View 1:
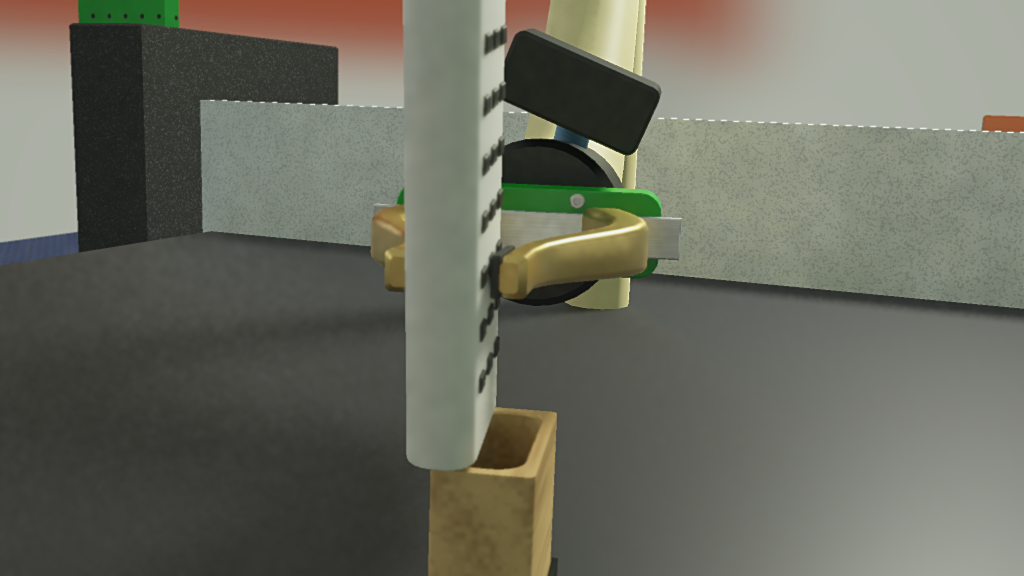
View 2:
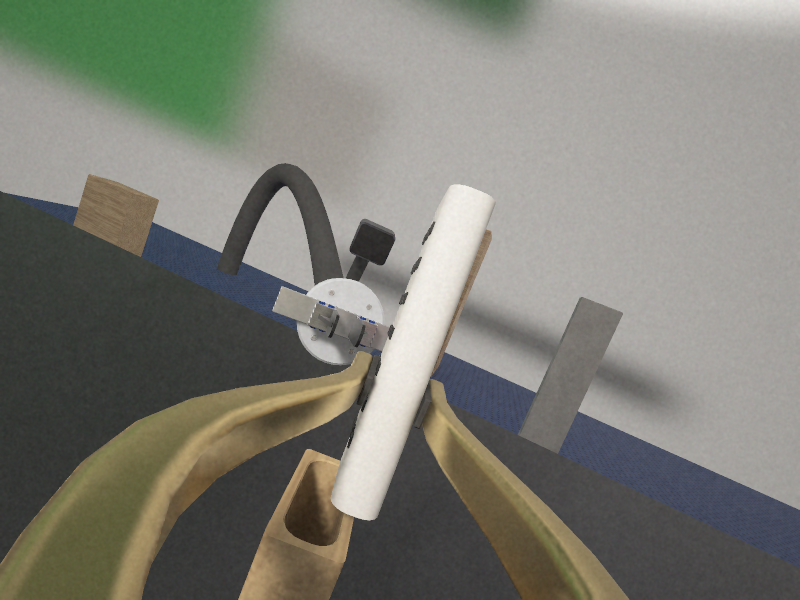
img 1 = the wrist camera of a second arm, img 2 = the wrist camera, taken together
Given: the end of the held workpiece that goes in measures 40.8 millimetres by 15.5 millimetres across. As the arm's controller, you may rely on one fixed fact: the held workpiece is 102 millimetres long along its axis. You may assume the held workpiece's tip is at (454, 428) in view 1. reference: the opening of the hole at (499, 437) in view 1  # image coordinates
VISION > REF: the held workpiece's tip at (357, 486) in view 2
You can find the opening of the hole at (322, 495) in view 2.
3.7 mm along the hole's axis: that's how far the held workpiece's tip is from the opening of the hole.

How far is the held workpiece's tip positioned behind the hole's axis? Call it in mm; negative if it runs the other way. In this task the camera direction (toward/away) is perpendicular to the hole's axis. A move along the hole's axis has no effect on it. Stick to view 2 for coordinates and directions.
7

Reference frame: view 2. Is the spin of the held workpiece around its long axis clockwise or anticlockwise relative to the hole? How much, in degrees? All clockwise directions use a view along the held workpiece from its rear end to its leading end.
Anticlockwise, 1°

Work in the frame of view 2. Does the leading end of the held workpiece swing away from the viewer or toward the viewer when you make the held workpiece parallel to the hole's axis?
Away

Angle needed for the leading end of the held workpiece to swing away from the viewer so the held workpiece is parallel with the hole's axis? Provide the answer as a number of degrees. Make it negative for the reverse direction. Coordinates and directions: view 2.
8
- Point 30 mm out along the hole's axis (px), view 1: (503, 315)
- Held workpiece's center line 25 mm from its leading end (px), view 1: (454, 328)
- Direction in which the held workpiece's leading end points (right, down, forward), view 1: [-0.03, 0.95, 0.32]
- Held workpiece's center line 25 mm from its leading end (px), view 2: (383, 416)
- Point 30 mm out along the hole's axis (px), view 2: (355, 413)
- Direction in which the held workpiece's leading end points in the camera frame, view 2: [-0.36, 0.93, -0.03]
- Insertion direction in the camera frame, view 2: [-0.37, 0.92, 0.11]
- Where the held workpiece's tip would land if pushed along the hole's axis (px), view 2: (353, 495)
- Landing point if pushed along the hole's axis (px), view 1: (453, 443)
